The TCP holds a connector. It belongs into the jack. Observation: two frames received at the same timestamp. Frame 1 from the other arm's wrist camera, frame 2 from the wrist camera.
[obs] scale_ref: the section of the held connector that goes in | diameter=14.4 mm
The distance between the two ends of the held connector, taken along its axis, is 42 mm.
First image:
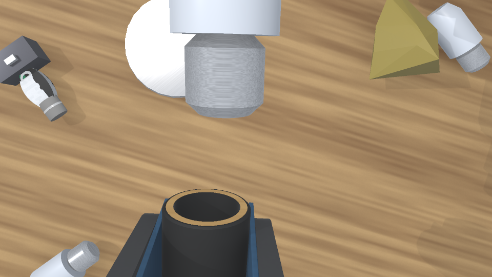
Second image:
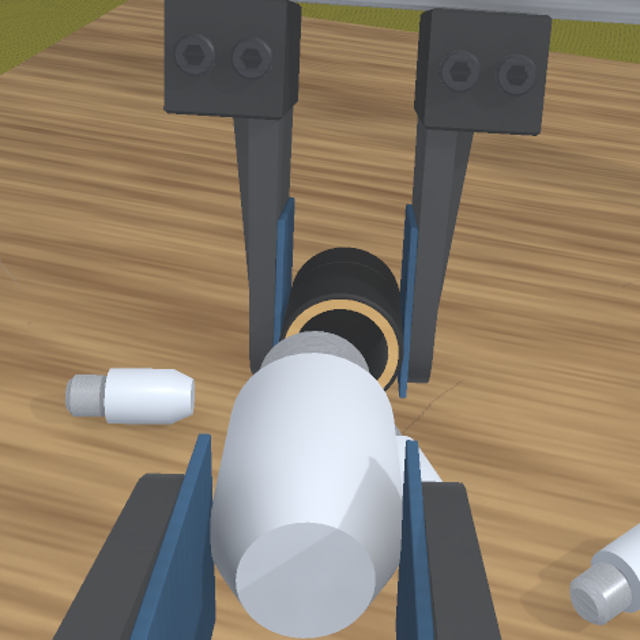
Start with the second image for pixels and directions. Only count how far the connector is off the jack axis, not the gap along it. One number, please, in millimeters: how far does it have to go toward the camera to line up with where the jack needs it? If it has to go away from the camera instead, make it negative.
-7 mm

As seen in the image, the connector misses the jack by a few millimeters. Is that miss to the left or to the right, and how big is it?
To the left, 3 mm

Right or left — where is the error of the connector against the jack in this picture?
Left

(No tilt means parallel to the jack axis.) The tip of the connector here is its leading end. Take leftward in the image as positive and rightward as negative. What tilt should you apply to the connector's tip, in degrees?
-2°

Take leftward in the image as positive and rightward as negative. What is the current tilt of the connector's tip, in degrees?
2°

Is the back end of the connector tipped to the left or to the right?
right
